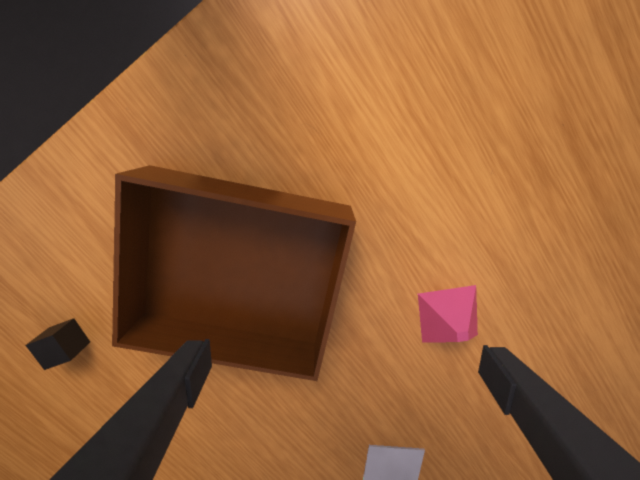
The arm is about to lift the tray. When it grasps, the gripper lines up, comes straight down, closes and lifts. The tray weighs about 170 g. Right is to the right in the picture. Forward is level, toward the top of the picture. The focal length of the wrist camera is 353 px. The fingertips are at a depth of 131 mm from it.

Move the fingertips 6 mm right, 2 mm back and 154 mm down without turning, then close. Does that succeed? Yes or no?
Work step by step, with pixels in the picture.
Open fingertips: (276, 233) and (403, 236)
Their height above the table: 29 mm
Way in: clear.
The fingers overlap it by 21 mm from their tips.
Width at the pads: 5 mm
Once gripped, the pads press on it head-on.
Weight: about 170 g
Center of mass: (236, 270), 99 mm horizontally from the middle of where it's gripped
The pads can hold that.
Answer: Yes

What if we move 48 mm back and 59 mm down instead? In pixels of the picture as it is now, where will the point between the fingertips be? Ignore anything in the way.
(337, 361)

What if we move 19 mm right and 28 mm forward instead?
(401, 287)

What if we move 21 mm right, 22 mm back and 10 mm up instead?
(402, 423)

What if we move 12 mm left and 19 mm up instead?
(311, 391)
